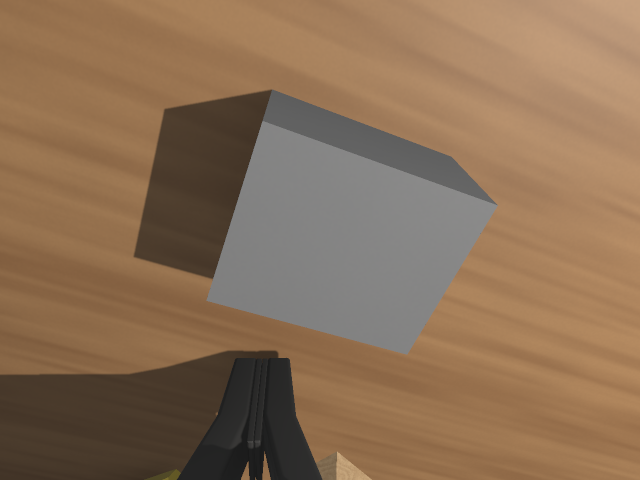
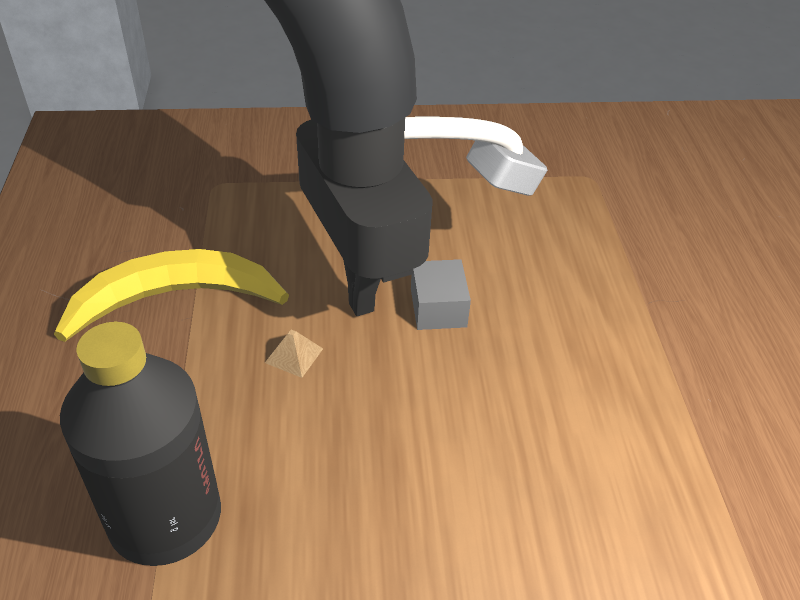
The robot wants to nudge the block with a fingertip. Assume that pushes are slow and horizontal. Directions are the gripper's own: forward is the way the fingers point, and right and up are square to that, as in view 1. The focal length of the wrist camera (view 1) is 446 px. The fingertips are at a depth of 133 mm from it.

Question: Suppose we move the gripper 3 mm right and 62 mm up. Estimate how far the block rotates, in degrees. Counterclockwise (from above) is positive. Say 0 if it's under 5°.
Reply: -34

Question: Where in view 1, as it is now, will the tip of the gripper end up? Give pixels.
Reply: [267, 179]

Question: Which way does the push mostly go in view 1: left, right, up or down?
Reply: up

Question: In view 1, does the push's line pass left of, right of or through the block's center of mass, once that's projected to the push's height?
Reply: Left of it
